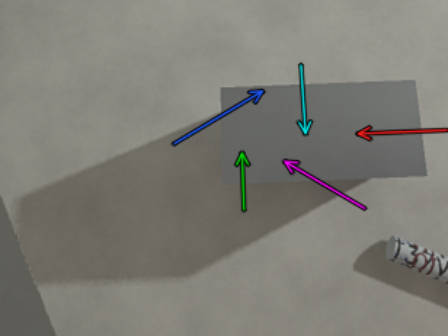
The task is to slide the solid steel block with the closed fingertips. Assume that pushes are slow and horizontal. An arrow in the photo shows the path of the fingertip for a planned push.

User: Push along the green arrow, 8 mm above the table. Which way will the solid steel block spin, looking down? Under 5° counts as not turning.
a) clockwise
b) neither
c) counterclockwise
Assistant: a
